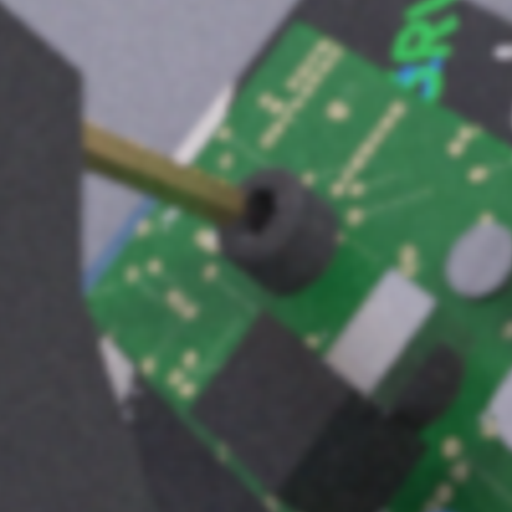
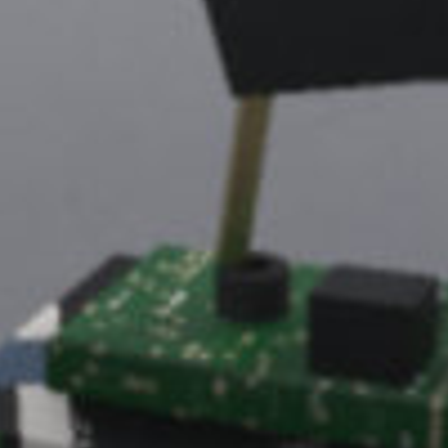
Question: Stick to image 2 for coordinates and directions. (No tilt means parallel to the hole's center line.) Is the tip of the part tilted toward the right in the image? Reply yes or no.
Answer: no
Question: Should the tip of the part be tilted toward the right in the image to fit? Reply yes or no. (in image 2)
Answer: yes
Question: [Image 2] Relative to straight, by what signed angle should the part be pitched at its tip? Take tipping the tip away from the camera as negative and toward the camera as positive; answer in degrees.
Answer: +14°
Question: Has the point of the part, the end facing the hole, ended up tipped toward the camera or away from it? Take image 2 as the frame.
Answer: Away from it
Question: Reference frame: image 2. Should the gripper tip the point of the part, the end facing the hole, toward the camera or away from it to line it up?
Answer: Toward the camera
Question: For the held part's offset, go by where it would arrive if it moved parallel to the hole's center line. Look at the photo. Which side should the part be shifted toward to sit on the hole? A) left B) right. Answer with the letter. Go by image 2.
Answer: B
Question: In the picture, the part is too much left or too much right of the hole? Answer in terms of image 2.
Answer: Too much left
